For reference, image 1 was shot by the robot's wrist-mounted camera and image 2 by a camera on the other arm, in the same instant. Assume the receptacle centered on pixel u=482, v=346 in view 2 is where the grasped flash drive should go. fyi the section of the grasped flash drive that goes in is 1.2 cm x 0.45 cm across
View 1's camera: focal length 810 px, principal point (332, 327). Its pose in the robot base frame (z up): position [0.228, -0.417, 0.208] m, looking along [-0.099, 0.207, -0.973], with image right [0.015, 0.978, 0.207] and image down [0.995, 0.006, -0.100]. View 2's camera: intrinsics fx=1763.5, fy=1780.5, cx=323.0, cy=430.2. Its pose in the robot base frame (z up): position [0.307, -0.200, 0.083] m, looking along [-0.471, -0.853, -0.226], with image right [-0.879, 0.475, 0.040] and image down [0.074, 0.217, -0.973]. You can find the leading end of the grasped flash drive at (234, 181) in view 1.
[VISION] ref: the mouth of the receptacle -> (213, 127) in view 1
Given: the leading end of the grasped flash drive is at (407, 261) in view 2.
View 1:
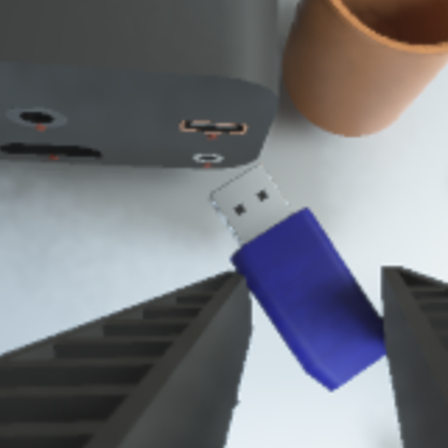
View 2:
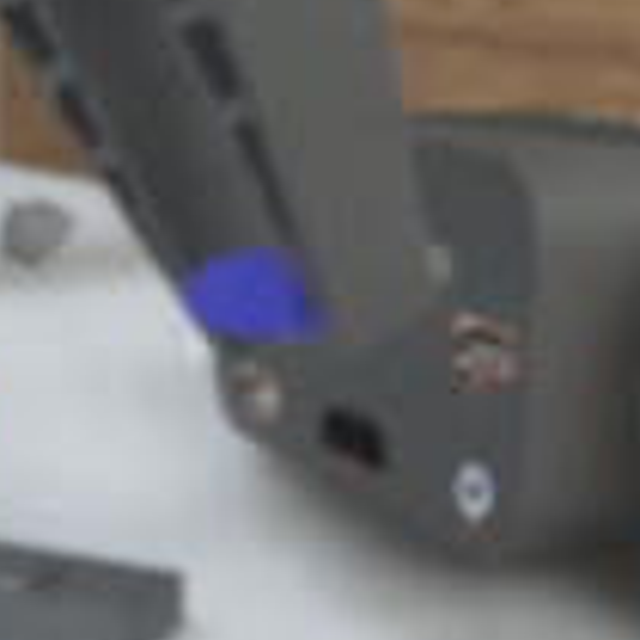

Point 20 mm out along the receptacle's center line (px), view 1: (213, 219)
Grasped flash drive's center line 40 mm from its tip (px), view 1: (346, 349)
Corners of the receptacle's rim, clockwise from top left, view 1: (184, 121), (244, 125), (242, 133), (183, 129)
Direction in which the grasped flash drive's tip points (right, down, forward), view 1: [-0.55, -0.83, -0.04]
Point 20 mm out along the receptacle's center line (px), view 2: (361, 353)
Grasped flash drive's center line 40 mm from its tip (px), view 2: (261, 299)
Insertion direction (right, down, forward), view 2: [0.88, -0.07, 0.47]
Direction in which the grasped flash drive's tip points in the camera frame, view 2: [0.47, -0.19, 0.86]
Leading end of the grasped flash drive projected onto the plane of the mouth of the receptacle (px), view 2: (500, 258)
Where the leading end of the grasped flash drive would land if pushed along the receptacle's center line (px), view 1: (233, 106)

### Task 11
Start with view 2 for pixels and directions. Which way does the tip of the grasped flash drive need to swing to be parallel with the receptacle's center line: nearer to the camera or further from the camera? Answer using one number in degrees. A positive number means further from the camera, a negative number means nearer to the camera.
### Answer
-33

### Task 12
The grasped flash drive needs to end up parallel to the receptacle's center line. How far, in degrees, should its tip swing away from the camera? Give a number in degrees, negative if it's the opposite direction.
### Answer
-33

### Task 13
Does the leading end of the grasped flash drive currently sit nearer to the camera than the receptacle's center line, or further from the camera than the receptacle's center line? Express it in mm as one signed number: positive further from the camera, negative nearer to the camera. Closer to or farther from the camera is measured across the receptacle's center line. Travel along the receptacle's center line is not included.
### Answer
-5.4

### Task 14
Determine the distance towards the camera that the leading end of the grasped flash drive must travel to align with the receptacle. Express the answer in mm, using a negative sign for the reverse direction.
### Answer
-5.4

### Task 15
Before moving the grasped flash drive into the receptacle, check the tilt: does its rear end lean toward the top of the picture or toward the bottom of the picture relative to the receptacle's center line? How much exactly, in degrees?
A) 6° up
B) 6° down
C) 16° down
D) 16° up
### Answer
B

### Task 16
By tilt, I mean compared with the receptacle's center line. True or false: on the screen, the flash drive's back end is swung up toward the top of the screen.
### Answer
False

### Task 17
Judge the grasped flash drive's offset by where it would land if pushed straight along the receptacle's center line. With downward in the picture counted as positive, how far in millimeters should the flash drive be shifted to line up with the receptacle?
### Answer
+12.1 mm

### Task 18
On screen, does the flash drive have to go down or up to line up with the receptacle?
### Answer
Down

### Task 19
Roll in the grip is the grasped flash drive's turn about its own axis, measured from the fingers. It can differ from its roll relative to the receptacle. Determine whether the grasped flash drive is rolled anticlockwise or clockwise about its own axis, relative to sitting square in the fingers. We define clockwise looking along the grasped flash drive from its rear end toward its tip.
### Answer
Clockwise

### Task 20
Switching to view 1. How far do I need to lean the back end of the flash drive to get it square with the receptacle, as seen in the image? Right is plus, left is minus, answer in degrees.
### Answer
-34°

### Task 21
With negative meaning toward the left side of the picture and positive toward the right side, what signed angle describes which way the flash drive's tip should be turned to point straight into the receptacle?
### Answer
+34°
